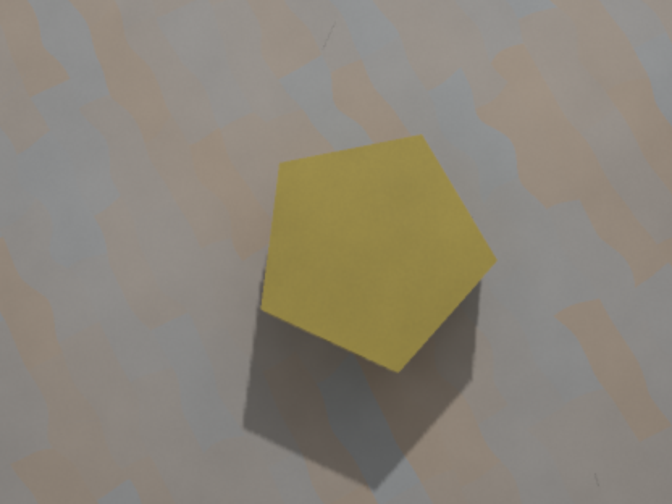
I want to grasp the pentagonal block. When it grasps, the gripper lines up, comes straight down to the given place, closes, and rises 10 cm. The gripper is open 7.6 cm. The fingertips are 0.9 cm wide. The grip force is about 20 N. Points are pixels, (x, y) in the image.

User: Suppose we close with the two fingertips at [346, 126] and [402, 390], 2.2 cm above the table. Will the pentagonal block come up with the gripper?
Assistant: Yes
